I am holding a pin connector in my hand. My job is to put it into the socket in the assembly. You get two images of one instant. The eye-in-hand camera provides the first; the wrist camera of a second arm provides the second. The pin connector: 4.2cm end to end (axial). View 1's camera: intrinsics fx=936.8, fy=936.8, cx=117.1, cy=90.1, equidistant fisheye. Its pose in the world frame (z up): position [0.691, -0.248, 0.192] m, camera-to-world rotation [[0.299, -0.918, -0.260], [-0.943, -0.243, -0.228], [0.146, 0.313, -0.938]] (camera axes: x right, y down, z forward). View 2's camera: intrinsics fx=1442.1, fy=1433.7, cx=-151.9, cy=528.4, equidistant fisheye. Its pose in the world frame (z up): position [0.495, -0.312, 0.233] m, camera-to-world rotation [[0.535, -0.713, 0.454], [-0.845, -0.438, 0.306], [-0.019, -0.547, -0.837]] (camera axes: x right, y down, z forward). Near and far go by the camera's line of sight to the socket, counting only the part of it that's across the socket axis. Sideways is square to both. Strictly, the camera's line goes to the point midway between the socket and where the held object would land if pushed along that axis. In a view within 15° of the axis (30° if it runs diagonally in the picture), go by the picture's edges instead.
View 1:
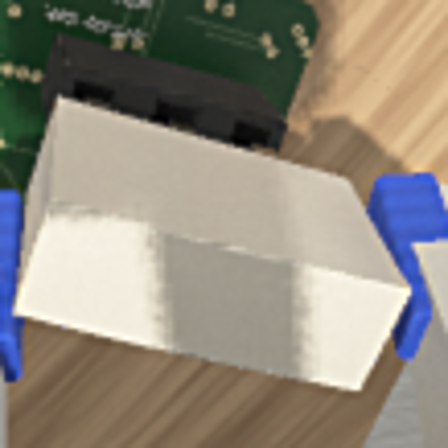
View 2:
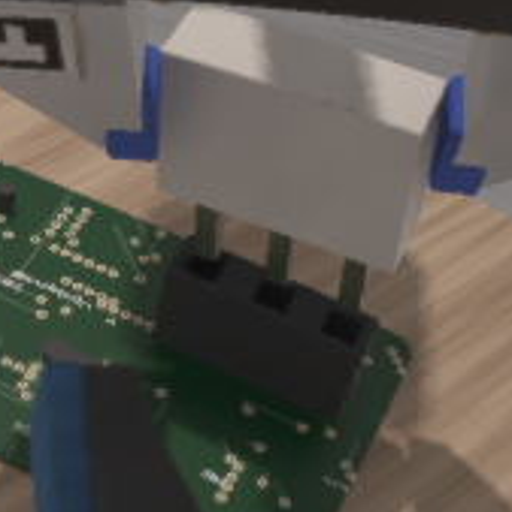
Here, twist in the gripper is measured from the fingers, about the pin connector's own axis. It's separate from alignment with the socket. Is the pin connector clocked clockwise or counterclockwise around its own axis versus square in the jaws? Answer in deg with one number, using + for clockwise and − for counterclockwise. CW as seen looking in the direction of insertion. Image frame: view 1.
19
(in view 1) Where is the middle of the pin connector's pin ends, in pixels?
[177, 136]
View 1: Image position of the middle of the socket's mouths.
[172, 126]
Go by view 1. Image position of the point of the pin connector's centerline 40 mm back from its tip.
[215, 294]
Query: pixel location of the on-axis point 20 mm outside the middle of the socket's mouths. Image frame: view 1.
[205, 184]
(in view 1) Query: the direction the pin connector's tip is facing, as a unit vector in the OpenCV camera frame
[-0.03, -0.34, 0.94]
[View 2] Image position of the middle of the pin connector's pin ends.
[278, 275]
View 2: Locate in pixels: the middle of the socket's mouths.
[273, 292]
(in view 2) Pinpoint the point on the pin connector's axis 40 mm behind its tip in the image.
[303, 75]
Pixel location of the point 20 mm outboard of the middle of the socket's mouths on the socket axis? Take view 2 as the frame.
[301, 201]
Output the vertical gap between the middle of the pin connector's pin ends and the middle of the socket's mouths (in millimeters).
3.9 mm
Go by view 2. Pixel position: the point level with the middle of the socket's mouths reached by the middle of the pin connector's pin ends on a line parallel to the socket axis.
[273, 292]
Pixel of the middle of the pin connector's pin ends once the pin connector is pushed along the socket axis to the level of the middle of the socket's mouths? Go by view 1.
[172, 126]
